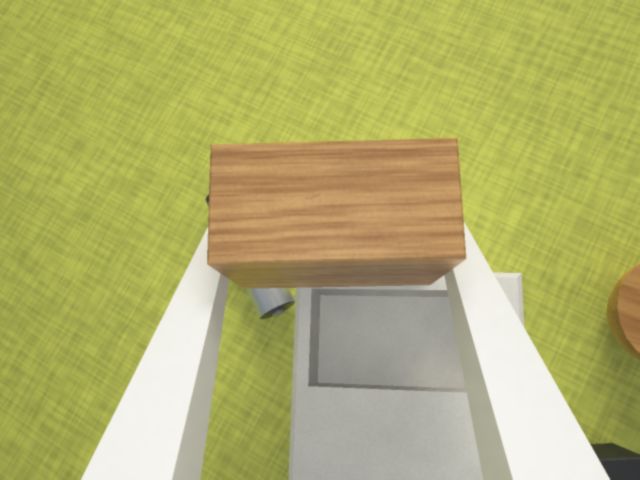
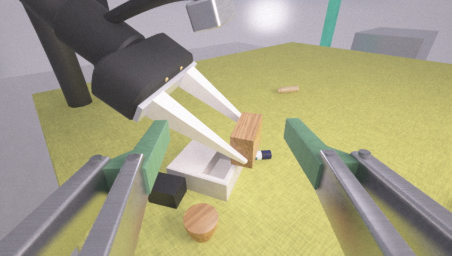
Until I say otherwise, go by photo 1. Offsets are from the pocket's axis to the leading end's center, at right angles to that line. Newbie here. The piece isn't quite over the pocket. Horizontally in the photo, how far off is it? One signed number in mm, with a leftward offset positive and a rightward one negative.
+19.4 mm

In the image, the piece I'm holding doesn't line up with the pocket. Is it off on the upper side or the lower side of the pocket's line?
upper

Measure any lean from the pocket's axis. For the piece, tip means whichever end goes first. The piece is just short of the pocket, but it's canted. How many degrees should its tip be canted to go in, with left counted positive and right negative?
-6°

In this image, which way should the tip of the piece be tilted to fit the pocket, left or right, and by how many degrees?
Right, 6 degrees

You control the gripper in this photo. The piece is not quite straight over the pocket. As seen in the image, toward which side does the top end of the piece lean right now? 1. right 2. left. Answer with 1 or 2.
1

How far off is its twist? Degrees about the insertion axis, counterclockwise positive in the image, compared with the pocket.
+3

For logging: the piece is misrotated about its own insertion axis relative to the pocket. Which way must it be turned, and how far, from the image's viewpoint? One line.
clockwise 3 degrees

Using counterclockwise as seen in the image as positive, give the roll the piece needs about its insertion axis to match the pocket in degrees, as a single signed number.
-3
